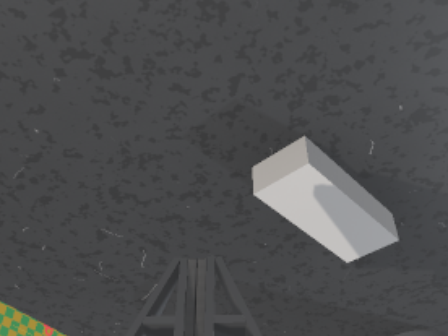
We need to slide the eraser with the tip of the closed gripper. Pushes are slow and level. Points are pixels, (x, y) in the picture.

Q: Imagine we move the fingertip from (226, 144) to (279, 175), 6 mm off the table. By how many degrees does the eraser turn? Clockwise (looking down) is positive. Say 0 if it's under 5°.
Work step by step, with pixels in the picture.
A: In the picture, it goes mostly right.
The center of mass is at (327, 204).
The push's line passes through the center of mass.
Pushing right, through the center of mass, slides it with almost no turn.
Answer: 0
